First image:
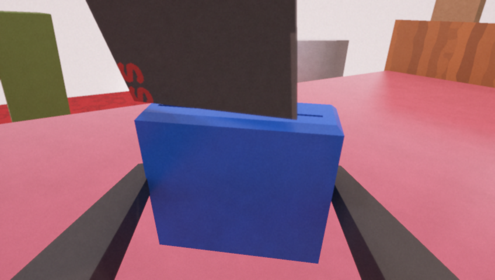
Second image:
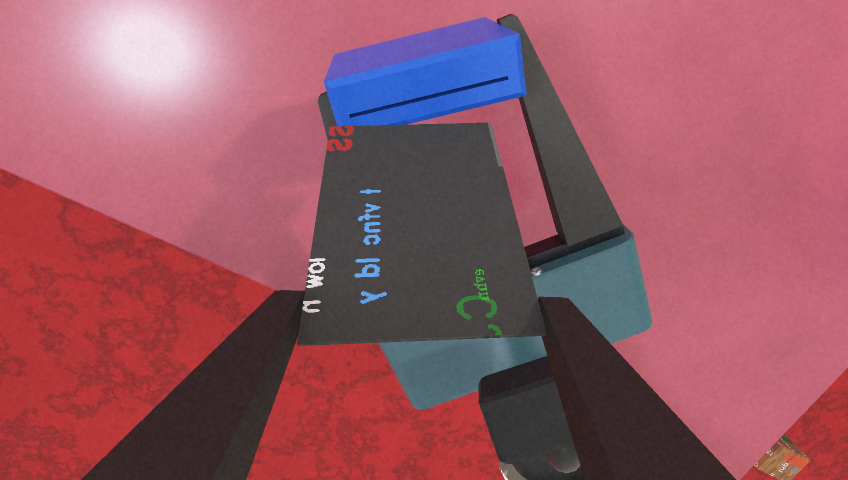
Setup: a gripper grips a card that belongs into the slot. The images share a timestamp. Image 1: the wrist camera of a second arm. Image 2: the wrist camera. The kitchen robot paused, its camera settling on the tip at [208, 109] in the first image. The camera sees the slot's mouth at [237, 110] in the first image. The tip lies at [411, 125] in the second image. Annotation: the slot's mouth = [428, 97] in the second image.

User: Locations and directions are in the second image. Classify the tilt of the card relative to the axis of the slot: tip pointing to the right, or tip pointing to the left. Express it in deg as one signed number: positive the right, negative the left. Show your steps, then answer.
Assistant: Tip at [411, 125]
50 mm back along its center line: [416, 226]
If it were straight, that would be at [424, 180]
The difference has a component of 7.7 px to the left
At about 3.87 px/mm, that's 7.7 / 3.87 = 2.0 mm
Its rear end leans asin(2.0 / 50) = 2° that way, so its tip points to the right
Answer: +2
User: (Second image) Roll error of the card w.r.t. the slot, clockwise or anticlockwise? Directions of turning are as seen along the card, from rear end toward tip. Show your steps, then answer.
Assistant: Across its tip, its midline runs from [334, 127] to [487, 123]
Matched to the slot, that would run from [337, 139] to [486, 110]
So it's rolled about 11° clockwise
Answer: Clockwise
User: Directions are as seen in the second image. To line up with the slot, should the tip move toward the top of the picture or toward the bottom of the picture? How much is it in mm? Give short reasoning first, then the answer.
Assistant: Tip at [411, 125], slot at [428, 97]
Gap along the axis ≈ 2.9 mm
Pushed straight in, it lands at [410, 122]
Its miss has a component of 25.3 px toward the bottom of the picture
Scale that way ≈ 2.99 px/mm
Offset = 25.3 / 2.99 = 8.5 mm
Answer: Up, 8.5 mm
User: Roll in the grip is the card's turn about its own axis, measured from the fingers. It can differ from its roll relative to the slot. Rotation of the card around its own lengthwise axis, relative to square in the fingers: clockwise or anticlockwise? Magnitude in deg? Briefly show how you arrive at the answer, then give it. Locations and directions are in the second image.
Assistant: Across its tip, its midline runs from [334, 127] to [487, 123]
Square in the fingers, that would run from [334, 125] to [486, 124]
So it's rolled about 1° anticlockwise
Answer: Anticlockwise, 1 degree
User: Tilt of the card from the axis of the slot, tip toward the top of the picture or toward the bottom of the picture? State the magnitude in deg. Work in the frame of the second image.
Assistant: Up, 16 degrees
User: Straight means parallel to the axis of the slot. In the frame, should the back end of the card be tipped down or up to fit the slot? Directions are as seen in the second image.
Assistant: up
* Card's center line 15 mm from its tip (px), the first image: [197, 65]
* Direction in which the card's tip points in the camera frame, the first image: [0.12, 0.70, 0.70]
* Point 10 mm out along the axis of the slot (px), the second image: [431, 104]
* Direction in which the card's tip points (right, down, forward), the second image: [-0.05, -0.71, 0.70]
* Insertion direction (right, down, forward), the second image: [-0.09, -0.49, 0.87]
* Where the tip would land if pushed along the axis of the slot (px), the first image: [209, 118]
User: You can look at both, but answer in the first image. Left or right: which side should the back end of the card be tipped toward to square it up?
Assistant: Right
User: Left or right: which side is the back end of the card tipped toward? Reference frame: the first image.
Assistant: Left
